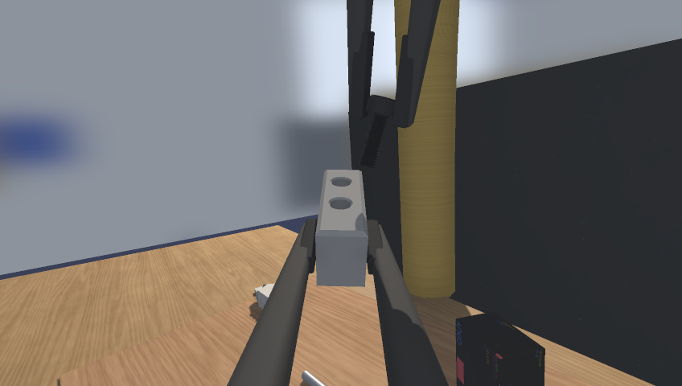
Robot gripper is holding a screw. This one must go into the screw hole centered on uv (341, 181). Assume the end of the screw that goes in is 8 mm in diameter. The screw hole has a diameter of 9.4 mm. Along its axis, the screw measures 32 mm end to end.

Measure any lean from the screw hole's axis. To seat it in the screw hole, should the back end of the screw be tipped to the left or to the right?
left
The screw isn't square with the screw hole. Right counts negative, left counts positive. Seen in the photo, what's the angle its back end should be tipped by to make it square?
13°
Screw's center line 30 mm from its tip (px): [384, 103]
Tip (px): [366, 166]
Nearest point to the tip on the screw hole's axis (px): [341, 162]
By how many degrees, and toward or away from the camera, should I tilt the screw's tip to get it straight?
16 degrees, away from the camera.
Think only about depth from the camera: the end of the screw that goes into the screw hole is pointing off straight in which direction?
Toward the camera
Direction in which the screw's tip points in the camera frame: [-0.26, 0.94, 0.22]
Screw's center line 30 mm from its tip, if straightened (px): [370, 102]
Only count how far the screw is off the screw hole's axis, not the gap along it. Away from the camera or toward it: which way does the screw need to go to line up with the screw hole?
away
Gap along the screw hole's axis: 10.4 mm
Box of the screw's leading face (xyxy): [359, 164, 374, 168]
